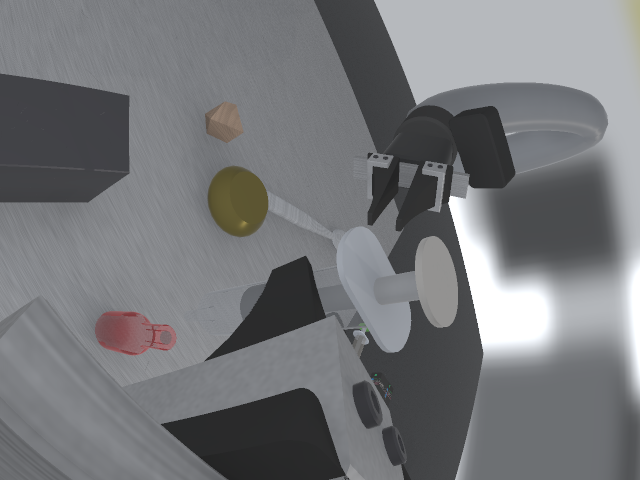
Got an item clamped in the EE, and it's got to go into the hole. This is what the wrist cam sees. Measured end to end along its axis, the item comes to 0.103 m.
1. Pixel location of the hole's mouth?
(165, 337)

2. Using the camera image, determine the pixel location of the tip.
(188, 316)

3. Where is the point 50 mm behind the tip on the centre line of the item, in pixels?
(270, 307)

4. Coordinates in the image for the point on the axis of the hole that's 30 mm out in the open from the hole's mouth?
(204, 341)

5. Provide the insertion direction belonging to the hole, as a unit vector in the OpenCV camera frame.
[-0.82, 0.15, 0.56]

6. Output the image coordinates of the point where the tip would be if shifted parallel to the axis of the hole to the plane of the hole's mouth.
(157, 315)

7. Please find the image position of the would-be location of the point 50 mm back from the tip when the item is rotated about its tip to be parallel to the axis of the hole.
(282, 316)

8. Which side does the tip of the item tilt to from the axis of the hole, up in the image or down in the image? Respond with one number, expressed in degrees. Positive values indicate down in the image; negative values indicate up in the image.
2.8

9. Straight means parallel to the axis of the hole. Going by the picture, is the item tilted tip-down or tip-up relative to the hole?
tip-down

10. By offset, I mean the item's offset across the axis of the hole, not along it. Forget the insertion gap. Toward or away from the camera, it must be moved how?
Away from the camera

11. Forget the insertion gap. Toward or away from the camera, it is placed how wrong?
Too much toward the camera

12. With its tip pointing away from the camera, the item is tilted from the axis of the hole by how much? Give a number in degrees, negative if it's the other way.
5.9

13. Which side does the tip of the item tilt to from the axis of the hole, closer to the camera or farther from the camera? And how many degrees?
farther, 5.9°
